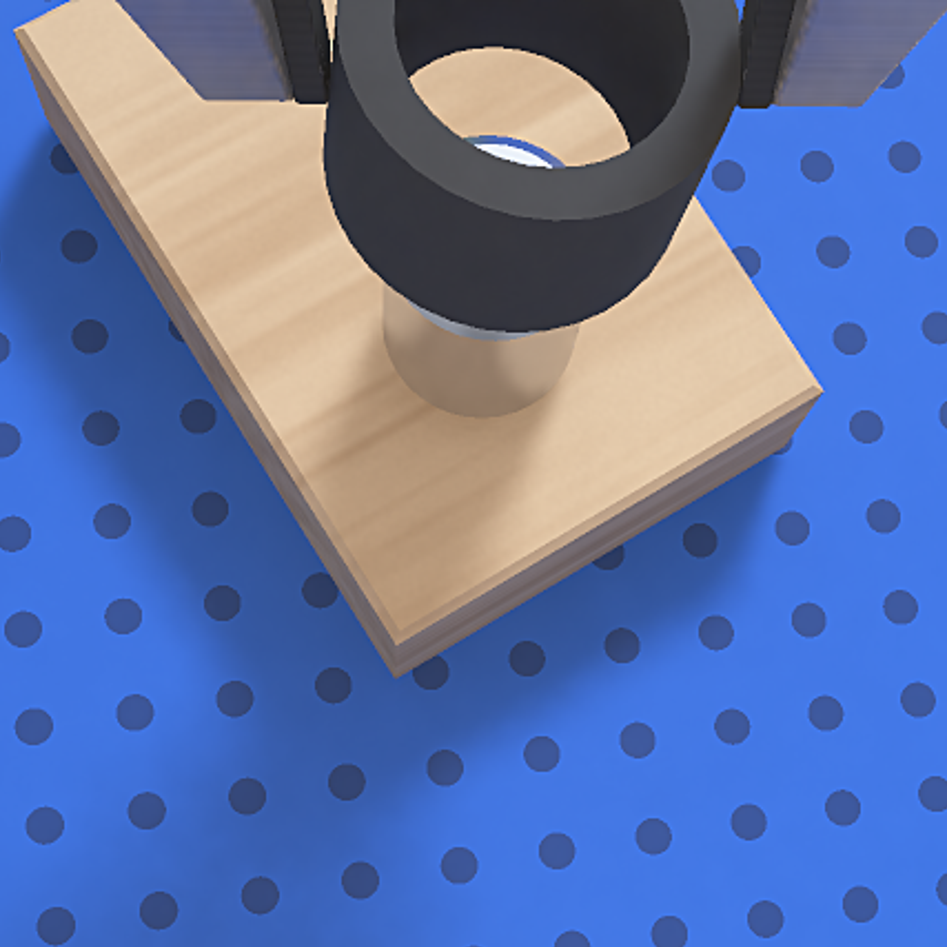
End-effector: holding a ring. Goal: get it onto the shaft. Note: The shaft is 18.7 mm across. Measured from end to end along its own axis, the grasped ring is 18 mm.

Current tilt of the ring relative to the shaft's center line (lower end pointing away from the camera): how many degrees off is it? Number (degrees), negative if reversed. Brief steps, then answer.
If it were straight, the ring would be seen about 25° from end-on
It's seen about 30° from end-on
Its rear end leans 30 - 25 = 5° further from the camera, so its lower end points nearer to the camera
=> -5
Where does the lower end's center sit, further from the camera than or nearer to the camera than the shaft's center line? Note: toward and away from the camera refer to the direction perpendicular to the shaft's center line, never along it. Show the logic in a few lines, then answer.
Lower end at (505, 165), shaft at (493, 229)
Gap along the axis ≈ 14.7 mm
Pushed straight on, it lands at (494, 241)
Its miss has a component of 11.8 px nearer to the camera
Scale that way ≈ 11.09 px/mm
Offset = 11.8 / 11.09 = 1.1 mm
=> Nearer
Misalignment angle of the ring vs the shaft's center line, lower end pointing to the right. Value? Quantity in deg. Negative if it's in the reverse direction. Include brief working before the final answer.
Lower end at (505, 165)
10 mm back along its center line: (524, 97)
If it were straight, that would be at (514, 104)
The difference has a component of 9.6 px to the right
At about 13.93 px/mm, that's 9.6 / 13.93 = 0.7 mm
Its rear end leans asin(0.7 / 10) = 4° that way, so its lower end points to the left
=> -4
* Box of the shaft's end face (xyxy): [402, 144, 583, 315]
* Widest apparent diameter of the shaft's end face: 183 px
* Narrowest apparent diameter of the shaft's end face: 170 px
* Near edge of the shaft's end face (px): (480, 315)
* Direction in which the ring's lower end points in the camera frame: [-0.17, 0.24, 0.96]
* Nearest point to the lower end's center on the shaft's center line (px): (503, 152)
